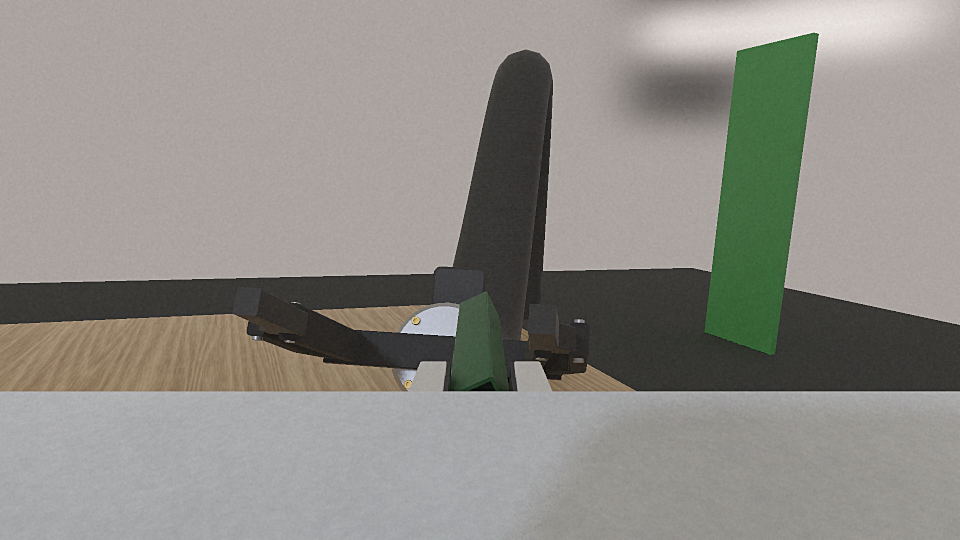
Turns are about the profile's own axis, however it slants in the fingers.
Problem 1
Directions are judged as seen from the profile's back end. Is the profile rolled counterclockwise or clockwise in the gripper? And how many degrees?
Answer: counterclockwise, 25°

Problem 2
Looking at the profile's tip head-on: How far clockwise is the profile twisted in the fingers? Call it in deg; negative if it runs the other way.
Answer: 25
